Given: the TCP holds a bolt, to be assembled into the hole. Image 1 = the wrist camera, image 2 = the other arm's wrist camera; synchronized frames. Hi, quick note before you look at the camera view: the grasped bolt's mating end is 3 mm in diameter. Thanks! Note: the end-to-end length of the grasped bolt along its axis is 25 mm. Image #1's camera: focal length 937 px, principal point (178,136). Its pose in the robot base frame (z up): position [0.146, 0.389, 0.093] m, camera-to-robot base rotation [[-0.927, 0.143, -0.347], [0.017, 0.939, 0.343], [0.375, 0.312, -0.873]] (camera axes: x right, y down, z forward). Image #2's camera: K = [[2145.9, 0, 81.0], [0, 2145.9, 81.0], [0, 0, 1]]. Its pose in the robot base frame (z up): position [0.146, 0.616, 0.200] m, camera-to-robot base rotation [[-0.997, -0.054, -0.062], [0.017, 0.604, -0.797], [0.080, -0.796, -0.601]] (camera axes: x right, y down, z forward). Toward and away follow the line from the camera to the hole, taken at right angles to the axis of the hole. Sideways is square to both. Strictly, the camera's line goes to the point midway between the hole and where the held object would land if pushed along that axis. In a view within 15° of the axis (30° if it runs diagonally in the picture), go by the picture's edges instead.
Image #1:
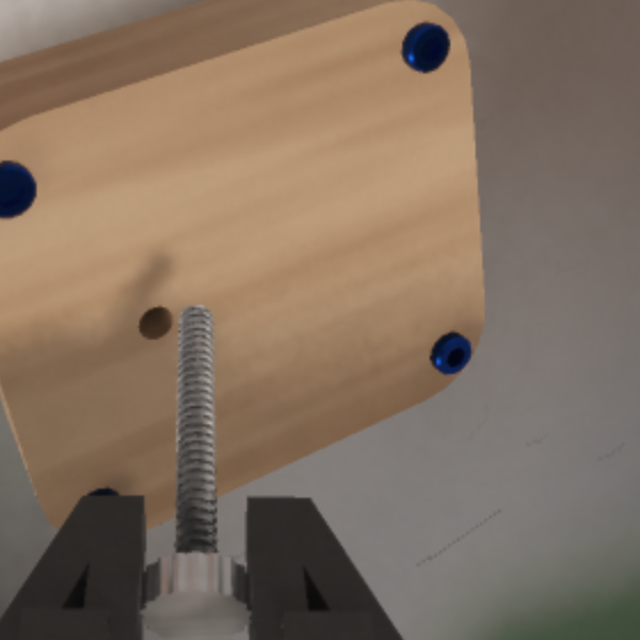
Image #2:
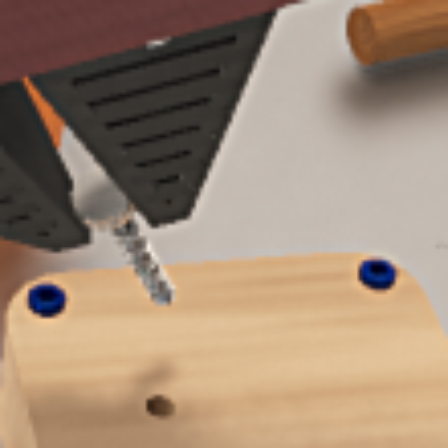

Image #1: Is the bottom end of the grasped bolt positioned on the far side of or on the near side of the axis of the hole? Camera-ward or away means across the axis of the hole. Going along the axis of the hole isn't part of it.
near side
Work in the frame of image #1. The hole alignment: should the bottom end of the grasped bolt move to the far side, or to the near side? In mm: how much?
far side, 6.3 mm
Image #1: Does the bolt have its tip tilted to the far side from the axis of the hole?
no
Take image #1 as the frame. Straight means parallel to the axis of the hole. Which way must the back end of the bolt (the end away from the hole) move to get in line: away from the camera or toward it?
Toward it
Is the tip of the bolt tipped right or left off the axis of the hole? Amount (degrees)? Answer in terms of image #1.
right, 29°
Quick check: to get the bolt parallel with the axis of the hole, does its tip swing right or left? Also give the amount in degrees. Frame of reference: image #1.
left, 29°
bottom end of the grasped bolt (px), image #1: (196,315)
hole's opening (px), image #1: (156,323)
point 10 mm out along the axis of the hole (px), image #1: (196,378)
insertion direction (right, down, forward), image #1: [-0.38, -0.31, 0.87]
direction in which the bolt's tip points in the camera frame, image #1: [0.02, -0.62, 0.79]
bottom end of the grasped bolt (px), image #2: (164,295)
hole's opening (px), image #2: (160,406)
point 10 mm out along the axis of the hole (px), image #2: (169,345)
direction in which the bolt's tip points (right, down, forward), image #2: [0.30, 0.53, 0.79]
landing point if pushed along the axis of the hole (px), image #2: (154,363)
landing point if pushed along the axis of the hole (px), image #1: (150,258)
